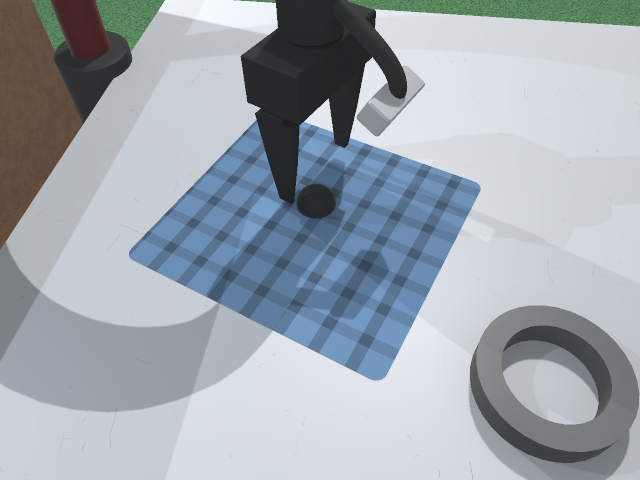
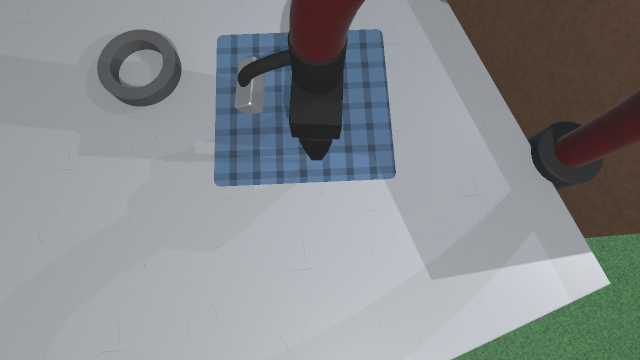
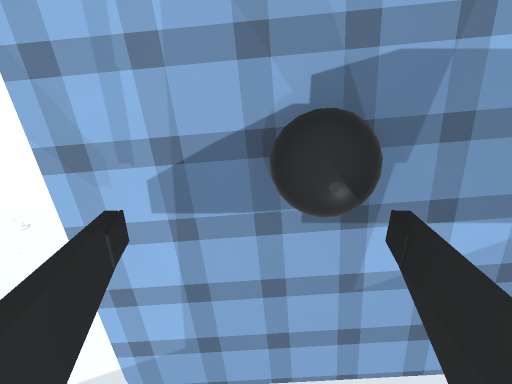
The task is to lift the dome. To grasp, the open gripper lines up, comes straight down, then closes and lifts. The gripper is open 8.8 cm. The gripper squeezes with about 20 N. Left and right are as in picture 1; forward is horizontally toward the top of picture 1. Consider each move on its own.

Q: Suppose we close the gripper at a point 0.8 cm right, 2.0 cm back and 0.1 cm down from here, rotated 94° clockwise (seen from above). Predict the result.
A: It slips out of the fingers as they lift.

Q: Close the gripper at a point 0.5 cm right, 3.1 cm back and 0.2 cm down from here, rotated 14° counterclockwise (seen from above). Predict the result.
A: It slips out of the fingers as they lift.

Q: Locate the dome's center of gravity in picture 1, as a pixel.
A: [315, 198]
